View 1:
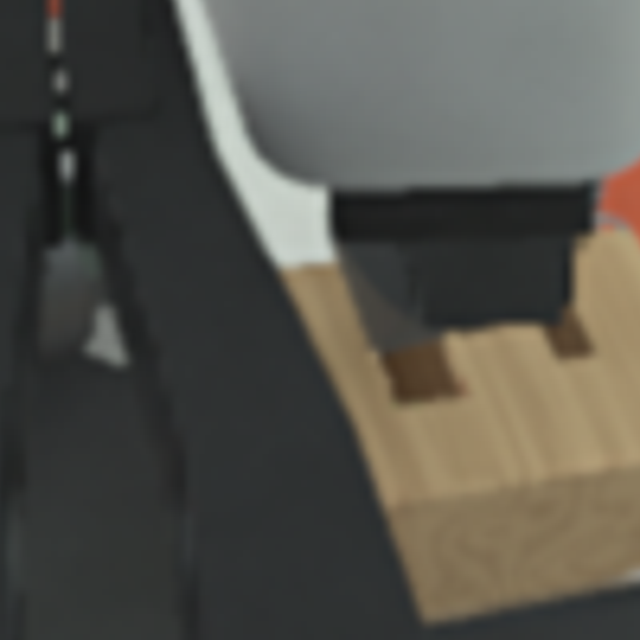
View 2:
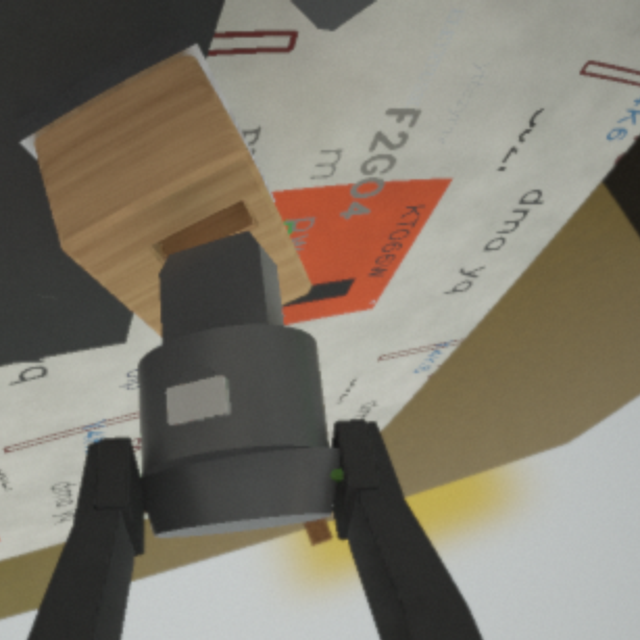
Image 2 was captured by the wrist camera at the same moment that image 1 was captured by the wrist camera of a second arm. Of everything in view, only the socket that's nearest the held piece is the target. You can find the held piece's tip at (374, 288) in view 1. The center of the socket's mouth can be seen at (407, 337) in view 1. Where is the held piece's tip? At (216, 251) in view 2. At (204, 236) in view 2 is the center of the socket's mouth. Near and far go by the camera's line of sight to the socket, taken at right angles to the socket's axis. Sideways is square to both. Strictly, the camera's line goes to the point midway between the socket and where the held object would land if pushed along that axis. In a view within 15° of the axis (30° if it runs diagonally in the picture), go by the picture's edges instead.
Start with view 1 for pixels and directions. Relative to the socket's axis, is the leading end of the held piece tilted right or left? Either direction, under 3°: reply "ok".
Left
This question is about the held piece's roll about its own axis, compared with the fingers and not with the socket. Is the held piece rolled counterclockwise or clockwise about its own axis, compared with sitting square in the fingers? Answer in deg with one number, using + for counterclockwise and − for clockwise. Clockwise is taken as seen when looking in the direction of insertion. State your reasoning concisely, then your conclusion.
Across its leading end, its midline runs from (353, 232) to (396, 345)
Square in the fingers, that would run from (376, 232) to (371, 346)
So it's rolled about 23° counterclockwise
So: 23
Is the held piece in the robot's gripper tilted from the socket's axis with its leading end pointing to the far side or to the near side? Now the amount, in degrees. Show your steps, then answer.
If it were straight, the held piece would be seen about 44° from end-on
It's seen about 31° from end-on
Its tail end leans 44 - 31 = 13° to the near side, so its leading end points to the far side
So: Far side, 13°
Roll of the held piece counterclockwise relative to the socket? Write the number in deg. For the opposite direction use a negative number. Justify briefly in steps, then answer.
Across its leading end, its midline runs from (353, 232) to (396, 345)
Matched to the socket, that would run from (359, 231) to (389, 346)
So it's rolled about 6° counterclockwise
So: 6
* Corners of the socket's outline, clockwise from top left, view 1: (350, 283), (414, 276), (464, 393), (398, 403)
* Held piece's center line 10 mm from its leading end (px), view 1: (393, 261)
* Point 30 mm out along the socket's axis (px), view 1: (452, 218)
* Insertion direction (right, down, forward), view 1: [-0.06, 0.72, 0.69]
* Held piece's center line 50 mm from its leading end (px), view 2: (232, 448)
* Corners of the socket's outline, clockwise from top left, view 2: (151, 247), (243, 202), (256, 226), (169, 268)
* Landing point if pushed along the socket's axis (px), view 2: (201, 216)
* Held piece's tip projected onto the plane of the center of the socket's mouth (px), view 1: (358, 333)
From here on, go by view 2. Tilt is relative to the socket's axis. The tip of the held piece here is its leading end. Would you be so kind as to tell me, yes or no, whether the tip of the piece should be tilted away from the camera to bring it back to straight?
Yes
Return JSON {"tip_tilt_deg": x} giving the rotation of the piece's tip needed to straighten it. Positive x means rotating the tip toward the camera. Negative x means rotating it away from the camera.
{"tip_tilt_deg": -2}
